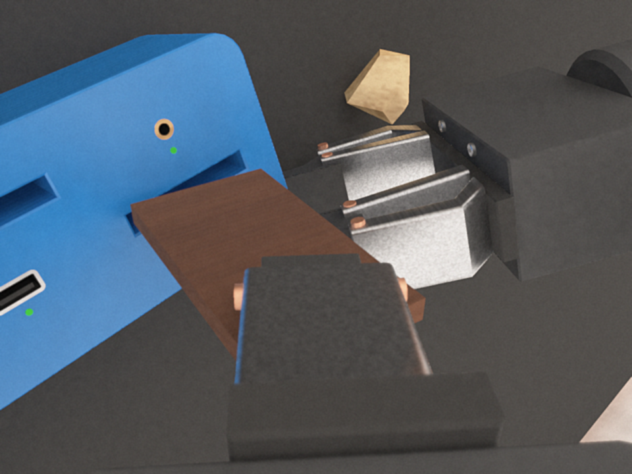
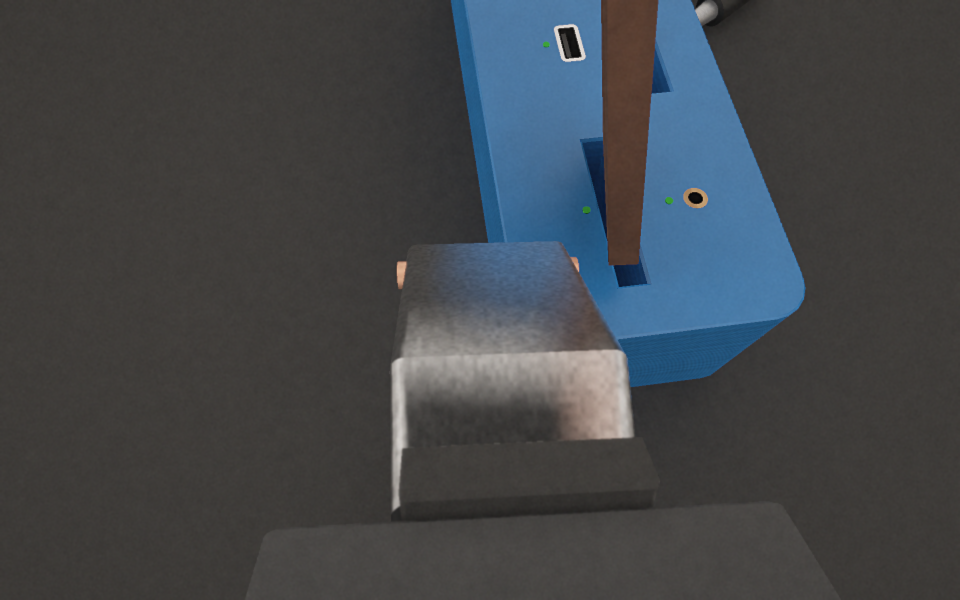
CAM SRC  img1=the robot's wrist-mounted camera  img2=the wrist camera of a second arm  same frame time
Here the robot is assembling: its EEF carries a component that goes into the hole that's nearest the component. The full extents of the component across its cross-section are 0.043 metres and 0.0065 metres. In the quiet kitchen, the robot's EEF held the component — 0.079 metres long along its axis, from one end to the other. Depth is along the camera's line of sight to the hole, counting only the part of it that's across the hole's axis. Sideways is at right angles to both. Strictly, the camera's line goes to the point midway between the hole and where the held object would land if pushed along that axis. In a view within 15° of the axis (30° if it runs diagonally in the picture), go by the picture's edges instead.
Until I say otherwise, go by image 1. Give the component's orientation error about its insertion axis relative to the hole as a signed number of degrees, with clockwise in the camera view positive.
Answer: 11°
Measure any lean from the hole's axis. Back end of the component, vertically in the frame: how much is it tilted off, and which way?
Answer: 14°, down
